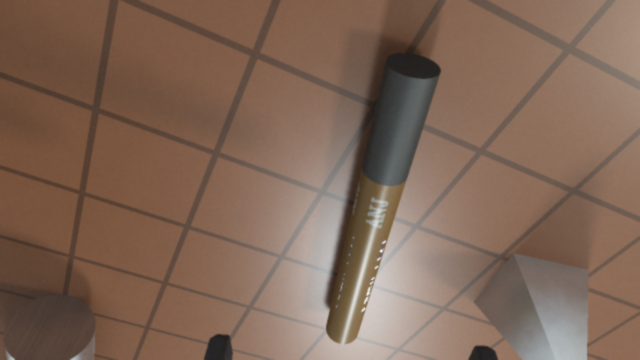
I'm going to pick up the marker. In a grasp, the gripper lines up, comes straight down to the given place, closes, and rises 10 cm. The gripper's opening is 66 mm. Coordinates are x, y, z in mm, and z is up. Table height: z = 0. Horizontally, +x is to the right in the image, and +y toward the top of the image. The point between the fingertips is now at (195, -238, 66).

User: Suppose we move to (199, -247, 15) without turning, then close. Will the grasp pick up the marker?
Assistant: No

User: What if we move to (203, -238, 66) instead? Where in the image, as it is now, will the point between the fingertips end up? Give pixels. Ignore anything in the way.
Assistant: (381, 350)

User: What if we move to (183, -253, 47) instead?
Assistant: (310, 320)

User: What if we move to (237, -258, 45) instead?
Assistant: (474, 325)

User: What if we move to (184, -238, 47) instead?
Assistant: (316, 291)

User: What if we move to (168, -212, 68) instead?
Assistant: (241, 297)
